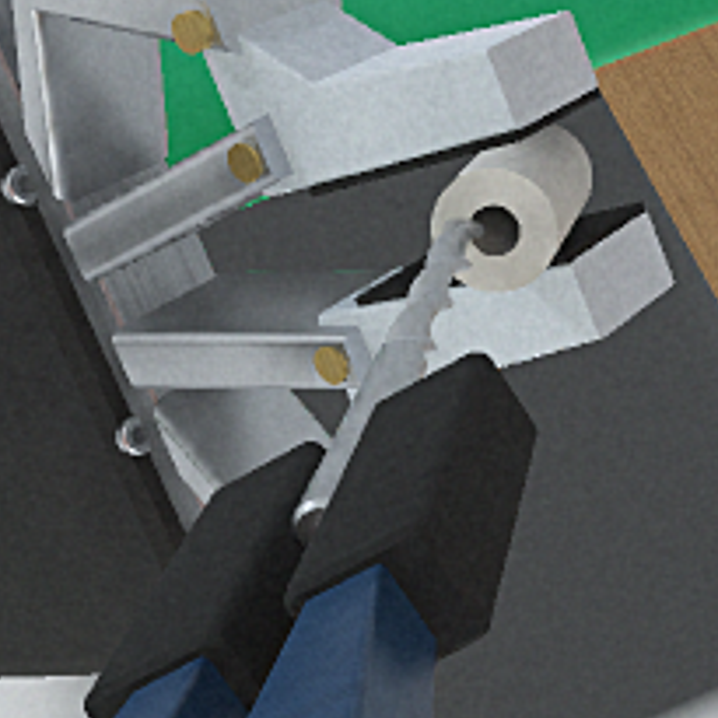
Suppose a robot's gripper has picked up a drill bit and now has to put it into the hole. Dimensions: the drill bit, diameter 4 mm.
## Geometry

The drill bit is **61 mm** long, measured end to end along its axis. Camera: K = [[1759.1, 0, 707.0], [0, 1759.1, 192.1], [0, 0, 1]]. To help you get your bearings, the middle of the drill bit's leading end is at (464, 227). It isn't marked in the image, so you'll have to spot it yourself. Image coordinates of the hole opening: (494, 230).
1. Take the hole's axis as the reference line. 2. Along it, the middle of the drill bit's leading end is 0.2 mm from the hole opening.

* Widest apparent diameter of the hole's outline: 53 px
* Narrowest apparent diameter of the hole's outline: 50 px
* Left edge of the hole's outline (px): (468, 230)
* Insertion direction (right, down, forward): [0.07, -0.22, 0.97]
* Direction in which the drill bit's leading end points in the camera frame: [0.01, -0.28, 0.96]
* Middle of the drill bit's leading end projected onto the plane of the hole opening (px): (465, 227)

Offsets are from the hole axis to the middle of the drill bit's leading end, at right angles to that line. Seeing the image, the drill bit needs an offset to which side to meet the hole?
The right

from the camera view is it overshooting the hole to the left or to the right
to the left

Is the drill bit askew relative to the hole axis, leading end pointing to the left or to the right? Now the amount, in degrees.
Left, 3°

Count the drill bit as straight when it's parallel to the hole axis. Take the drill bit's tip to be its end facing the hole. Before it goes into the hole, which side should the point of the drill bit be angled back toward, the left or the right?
It should be angled back toward the right.

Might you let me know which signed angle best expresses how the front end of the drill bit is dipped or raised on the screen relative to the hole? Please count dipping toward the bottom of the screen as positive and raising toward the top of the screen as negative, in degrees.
-4°

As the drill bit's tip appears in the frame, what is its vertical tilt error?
Tip tilted up
